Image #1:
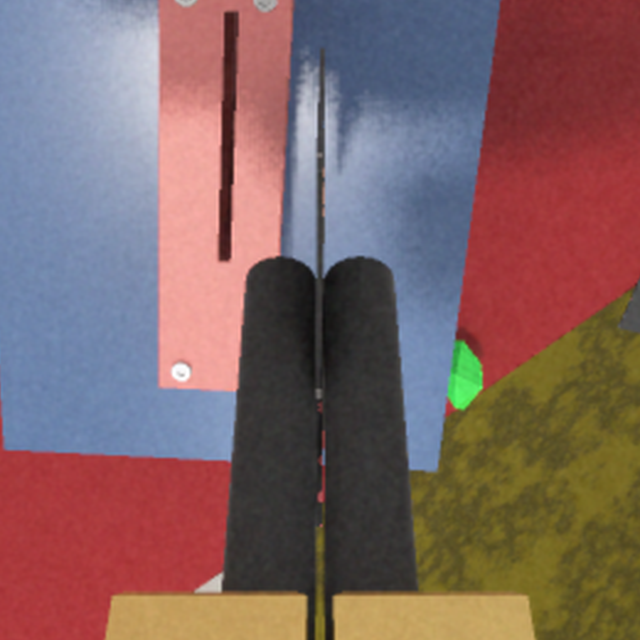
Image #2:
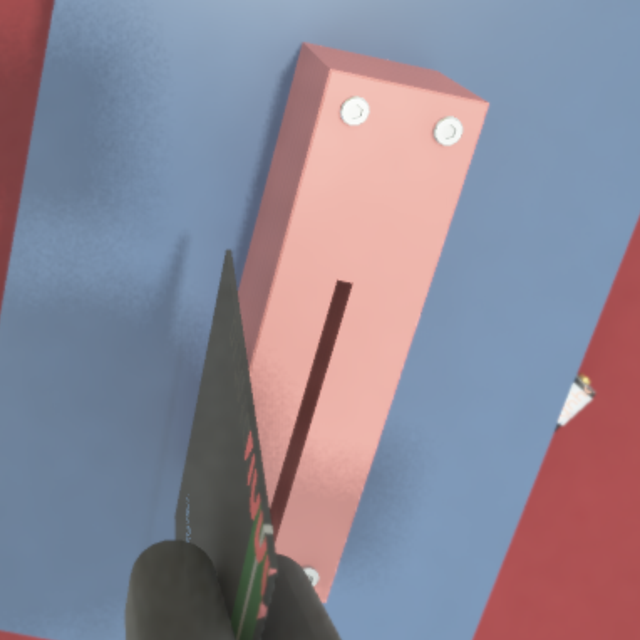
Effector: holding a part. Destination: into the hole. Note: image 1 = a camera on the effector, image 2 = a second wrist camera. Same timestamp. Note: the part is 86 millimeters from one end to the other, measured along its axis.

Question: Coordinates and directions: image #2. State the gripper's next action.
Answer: Tilt the part's tail end 5.0 degrees to the near side, pivoting on its tip. Turn it 3.7 degrees clockwise, as seen from its tail end. Shift the part 16.7 mm right and 12.3 mm to the far side. Then slide it straight in.
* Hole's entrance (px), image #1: (227, 143)
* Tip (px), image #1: (322, 176)
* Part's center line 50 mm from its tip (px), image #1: (320, 264)
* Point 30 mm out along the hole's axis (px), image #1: (216, 198)
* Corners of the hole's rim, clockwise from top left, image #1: (224, 10), (239, 11), (230, 262), (217, 261)
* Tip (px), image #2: (201, 391)
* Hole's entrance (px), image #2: (302, 425)
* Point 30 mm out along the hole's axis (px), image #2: (324, 505)
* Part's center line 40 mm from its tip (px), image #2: (209, 523)
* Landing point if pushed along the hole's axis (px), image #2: (200, 380)
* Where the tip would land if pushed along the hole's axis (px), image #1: (322, 168)

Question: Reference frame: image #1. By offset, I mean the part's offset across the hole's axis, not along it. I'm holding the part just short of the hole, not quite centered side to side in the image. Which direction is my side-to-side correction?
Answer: Leftward.

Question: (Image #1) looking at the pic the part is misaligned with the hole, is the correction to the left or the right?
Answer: to the left
